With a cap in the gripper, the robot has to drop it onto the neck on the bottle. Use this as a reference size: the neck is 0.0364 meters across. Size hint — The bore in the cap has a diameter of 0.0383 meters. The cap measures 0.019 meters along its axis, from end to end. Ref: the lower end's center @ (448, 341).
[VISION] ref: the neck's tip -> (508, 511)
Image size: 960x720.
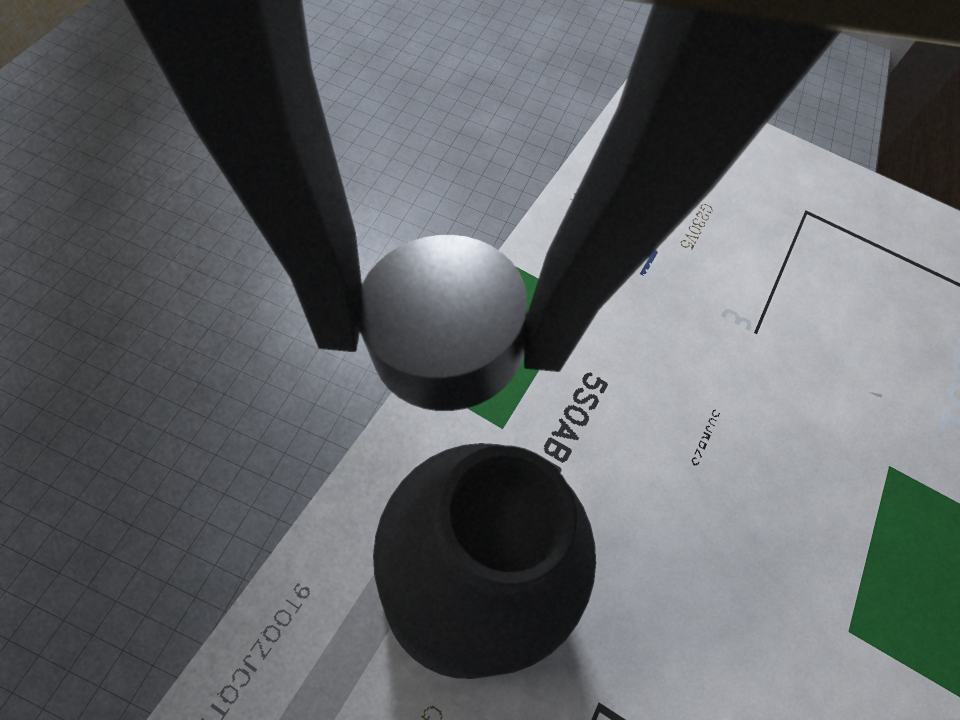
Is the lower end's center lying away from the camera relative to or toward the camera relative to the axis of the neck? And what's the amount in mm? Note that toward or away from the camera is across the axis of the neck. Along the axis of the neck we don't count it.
away, 36.2 mm
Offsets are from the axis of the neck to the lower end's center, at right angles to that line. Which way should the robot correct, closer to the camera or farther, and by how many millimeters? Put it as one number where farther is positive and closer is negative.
-36.2 mm
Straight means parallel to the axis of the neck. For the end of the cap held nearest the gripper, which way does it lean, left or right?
left
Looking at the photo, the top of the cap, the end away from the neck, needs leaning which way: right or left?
right
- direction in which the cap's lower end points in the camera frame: [0.05, 0.48, 0.87]
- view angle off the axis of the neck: 16.5°
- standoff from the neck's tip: 13.9 mm
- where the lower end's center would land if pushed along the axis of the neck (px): (445, 365)
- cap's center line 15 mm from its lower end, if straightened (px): (451, 310)
